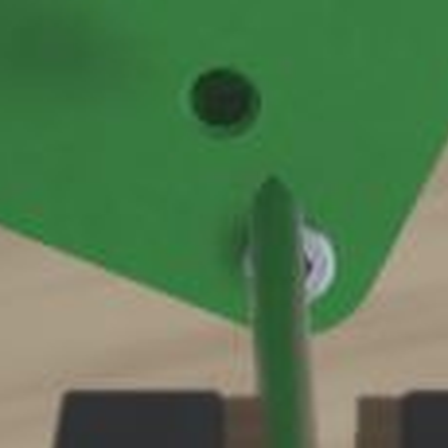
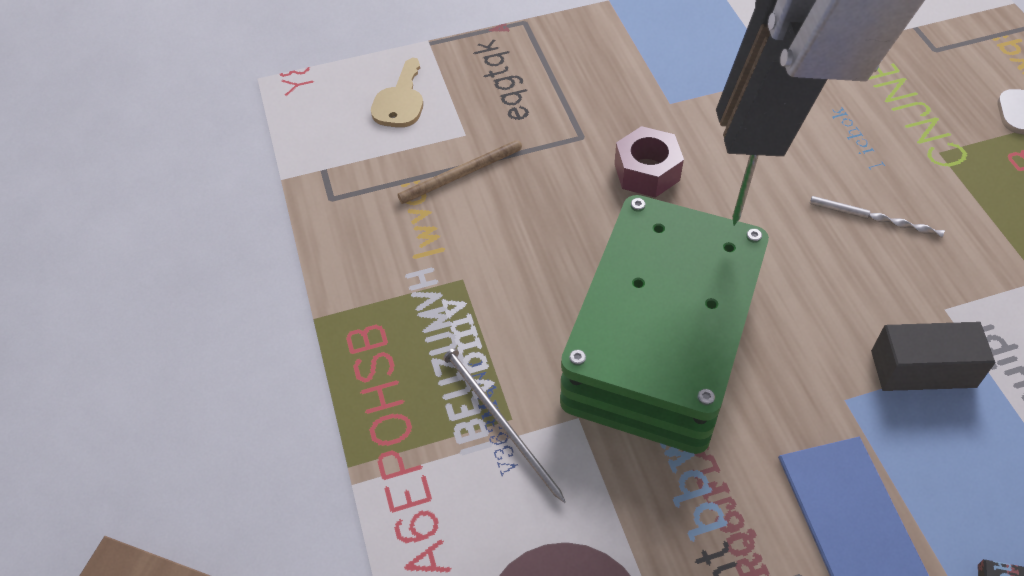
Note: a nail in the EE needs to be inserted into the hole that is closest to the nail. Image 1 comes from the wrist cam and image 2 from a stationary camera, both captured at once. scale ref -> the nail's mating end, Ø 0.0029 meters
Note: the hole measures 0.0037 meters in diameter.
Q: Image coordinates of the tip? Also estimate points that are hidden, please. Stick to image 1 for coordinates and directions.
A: (272, 177)
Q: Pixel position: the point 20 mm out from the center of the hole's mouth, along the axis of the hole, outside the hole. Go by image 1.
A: (209, 247)
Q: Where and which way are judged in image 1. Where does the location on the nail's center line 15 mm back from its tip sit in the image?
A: (279, 305)
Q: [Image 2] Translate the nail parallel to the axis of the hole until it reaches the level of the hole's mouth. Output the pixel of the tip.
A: (730, 240)
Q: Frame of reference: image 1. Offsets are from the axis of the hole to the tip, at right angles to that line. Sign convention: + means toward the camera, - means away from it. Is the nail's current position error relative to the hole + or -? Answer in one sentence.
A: The error is -.
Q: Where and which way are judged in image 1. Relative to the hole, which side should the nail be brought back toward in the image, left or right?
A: Left
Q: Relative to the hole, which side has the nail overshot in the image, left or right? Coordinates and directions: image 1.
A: Right
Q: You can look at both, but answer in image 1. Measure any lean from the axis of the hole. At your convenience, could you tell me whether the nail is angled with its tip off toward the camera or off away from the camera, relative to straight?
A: Toward
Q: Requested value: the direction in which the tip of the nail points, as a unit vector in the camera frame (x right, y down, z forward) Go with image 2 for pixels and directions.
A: [-0.02, 0.62, 0.79]
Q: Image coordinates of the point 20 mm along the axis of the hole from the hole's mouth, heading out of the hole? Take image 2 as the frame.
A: (738, 212)
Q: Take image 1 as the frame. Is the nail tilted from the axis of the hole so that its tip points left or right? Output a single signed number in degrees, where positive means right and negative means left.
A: -2
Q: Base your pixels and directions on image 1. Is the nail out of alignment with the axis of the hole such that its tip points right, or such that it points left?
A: left
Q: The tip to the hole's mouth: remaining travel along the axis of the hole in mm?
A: 8.7 mm
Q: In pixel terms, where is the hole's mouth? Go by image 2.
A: (729, 247)
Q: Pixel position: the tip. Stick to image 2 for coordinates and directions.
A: (733, 225)
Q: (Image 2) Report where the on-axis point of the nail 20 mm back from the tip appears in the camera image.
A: (745, 187)
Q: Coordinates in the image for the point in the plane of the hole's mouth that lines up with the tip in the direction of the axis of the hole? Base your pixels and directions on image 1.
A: (274, 116)
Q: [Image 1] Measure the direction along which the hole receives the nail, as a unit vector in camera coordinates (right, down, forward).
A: [0.02, -0.54, 0.84]
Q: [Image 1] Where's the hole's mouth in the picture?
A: (220, 101)
